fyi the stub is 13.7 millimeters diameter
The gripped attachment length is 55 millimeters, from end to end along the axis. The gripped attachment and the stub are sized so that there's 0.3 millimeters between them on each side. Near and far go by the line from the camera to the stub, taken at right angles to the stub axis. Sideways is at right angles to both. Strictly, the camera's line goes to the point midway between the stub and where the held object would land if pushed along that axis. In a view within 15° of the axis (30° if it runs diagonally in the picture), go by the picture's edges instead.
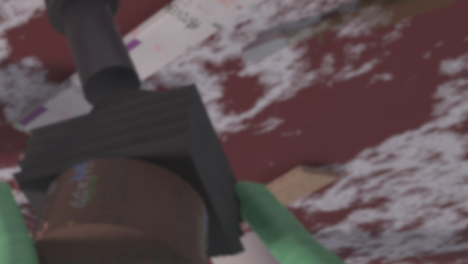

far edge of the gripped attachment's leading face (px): [146, 163]

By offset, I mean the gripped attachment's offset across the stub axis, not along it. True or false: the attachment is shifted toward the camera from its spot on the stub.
False

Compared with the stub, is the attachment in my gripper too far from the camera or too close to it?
It's too far from the camera.

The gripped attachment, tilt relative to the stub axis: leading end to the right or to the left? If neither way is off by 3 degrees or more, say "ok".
right
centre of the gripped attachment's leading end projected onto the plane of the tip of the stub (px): [123, 97]
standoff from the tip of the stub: 14 mm
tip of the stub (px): [111, 88]
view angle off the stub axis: 35 degrees
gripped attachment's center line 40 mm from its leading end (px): [117, 232]
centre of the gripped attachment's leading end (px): [135, 127]
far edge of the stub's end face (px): [119, 107]
